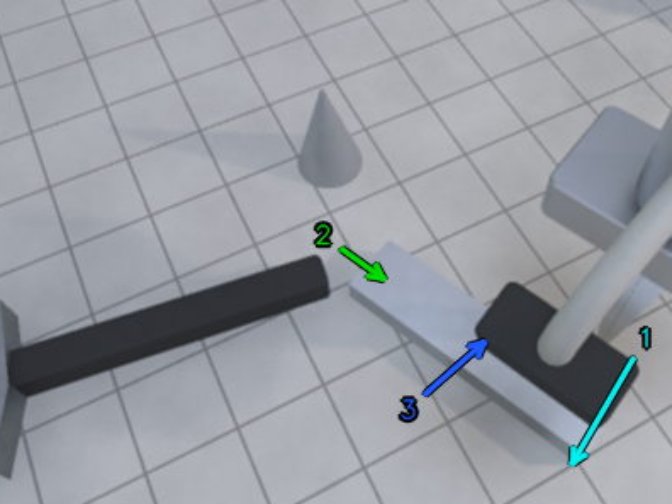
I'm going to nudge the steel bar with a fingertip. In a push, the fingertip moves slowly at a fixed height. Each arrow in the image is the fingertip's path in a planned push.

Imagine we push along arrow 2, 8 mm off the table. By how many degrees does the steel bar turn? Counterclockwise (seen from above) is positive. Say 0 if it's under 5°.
0
